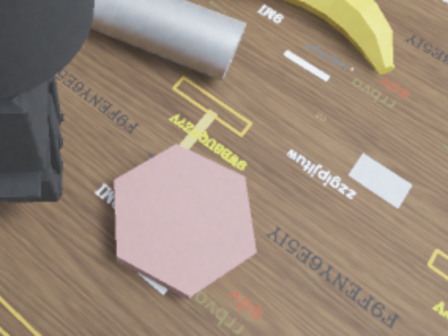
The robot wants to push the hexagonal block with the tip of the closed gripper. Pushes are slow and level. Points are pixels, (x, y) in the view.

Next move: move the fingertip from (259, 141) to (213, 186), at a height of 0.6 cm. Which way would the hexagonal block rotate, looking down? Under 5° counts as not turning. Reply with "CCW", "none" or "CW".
none
